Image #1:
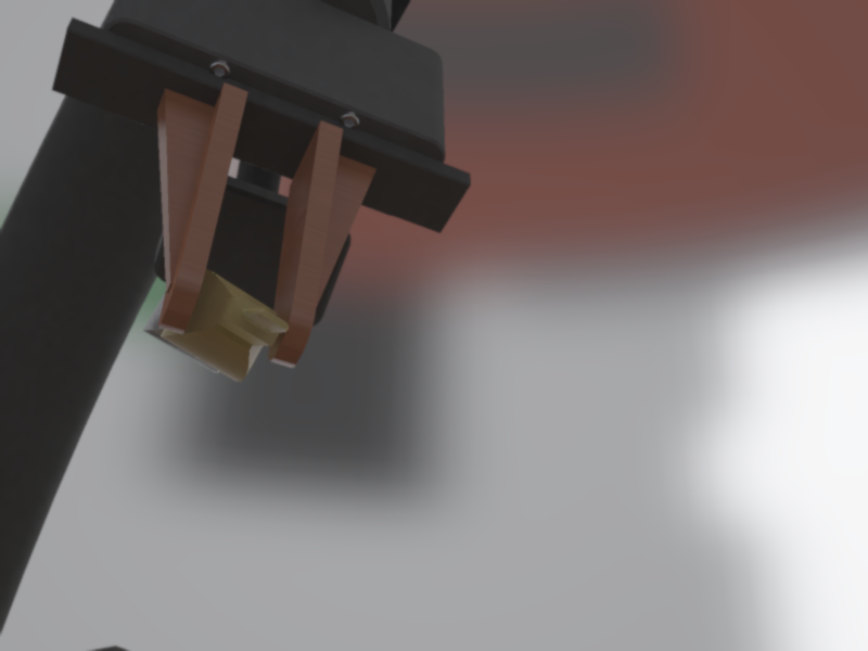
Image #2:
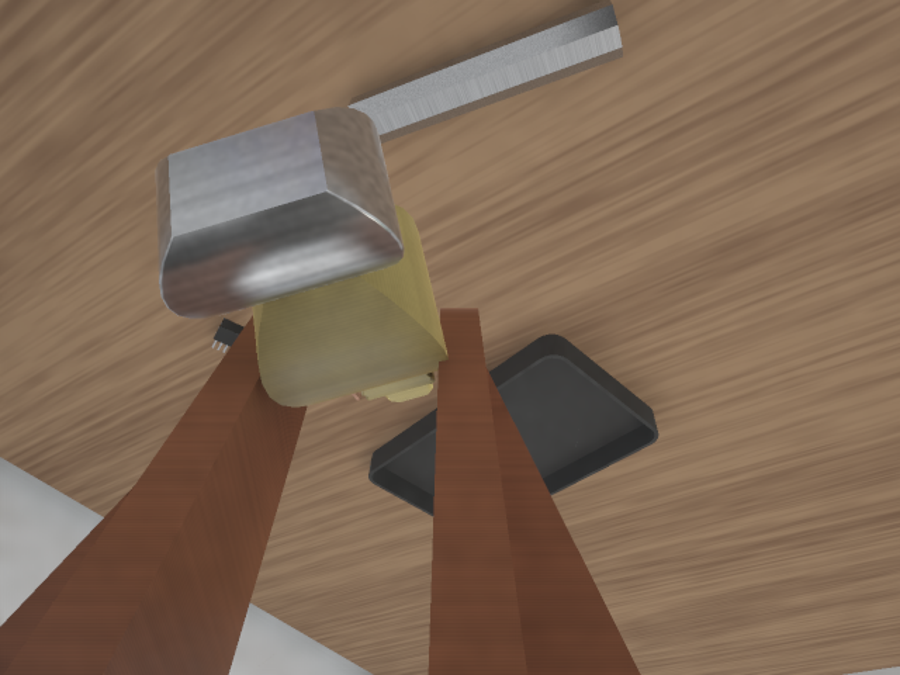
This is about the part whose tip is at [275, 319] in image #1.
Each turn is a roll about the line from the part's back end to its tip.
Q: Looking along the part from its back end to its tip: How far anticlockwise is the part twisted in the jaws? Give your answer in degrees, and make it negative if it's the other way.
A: 13

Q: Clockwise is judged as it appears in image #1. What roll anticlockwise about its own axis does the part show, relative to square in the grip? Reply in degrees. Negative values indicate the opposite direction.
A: -13

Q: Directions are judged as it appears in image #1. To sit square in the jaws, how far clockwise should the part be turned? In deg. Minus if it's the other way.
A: -13

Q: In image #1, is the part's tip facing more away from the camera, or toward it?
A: toward

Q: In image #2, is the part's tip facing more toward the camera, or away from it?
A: away
